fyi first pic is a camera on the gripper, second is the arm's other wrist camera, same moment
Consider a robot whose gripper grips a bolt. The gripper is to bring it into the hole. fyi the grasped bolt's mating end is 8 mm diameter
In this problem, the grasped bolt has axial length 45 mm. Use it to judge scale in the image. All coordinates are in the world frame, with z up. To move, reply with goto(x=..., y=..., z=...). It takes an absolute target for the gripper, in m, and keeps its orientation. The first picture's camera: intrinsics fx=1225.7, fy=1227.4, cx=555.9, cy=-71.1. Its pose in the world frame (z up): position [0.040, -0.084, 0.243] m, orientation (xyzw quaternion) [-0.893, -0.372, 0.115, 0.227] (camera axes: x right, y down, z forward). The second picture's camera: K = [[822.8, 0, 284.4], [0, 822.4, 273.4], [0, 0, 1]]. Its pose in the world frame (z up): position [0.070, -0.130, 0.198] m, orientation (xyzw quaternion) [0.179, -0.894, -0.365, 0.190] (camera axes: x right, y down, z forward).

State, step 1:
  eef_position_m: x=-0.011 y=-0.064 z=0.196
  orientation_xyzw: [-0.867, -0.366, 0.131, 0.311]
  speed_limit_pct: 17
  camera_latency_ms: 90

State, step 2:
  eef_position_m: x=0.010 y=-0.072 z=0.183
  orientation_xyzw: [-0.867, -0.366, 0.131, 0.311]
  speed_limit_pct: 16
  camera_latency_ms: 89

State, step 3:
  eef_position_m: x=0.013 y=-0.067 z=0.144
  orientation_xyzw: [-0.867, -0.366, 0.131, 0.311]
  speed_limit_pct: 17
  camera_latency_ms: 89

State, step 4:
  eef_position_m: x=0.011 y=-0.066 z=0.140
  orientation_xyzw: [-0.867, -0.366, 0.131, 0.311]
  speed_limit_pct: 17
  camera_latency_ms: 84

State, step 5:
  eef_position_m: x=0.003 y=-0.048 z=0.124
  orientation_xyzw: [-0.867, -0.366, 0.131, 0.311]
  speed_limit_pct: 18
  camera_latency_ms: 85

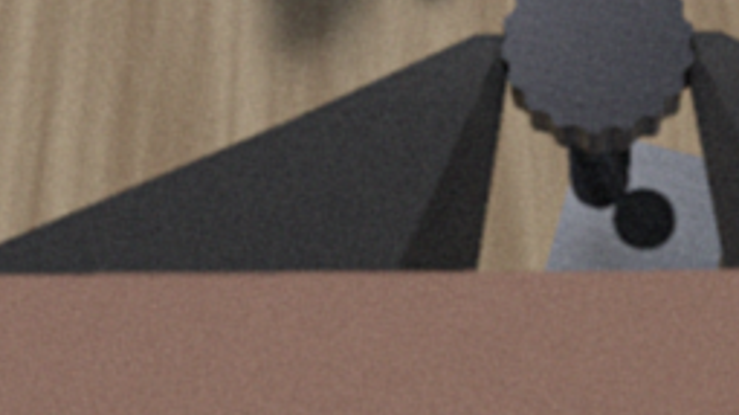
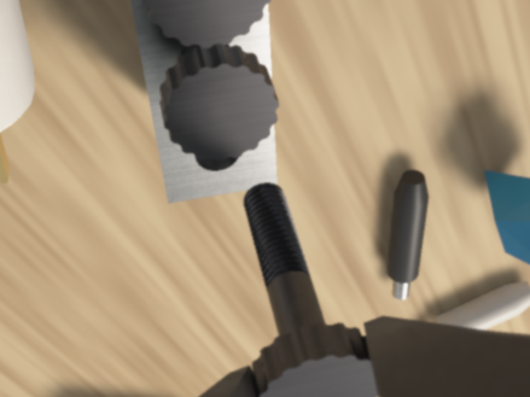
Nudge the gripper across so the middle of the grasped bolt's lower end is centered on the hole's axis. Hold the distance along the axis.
goto(x=0.008, y=-0.044, z=0.124)
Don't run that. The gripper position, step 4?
x=0.011 y=-0.066 z=0.140
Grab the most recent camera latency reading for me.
85 ms
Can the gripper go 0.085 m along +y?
goto(x=0.003, y=0.037, z=0.124)
